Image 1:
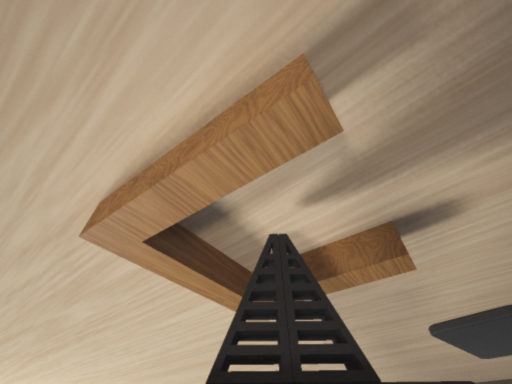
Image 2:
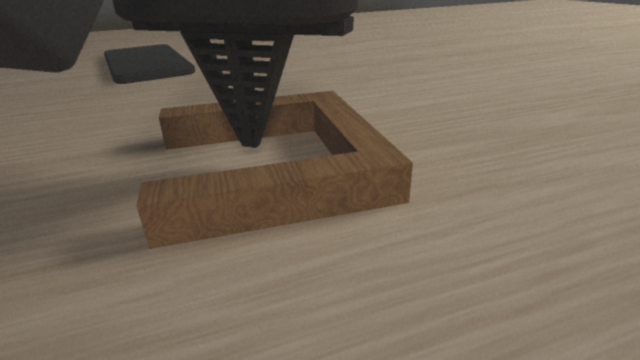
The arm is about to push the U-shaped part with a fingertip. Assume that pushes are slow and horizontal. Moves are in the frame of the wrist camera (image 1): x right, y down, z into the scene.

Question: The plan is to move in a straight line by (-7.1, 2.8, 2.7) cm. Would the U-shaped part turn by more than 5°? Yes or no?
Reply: No

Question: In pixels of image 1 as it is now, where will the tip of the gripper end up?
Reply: (151, 277)

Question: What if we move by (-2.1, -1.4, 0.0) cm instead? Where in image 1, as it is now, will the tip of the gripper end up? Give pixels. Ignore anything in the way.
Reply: (232, 205)

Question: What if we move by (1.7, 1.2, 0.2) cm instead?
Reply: (313, 261)

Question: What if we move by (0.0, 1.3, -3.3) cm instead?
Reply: (286, 292)
